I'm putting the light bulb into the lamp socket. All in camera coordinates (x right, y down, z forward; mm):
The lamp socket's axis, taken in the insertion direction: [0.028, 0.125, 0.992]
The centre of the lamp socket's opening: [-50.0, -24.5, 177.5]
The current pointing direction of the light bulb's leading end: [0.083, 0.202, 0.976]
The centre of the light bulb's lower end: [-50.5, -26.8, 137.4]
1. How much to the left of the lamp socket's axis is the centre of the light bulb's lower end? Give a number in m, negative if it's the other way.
-0.0006

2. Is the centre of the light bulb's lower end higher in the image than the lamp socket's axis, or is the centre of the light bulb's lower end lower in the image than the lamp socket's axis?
lower

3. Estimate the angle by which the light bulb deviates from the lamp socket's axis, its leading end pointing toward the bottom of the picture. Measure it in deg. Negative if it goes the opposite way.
5

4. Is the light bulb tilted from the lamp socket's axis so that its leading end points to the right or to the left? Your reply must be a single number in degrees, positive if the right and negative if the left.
3
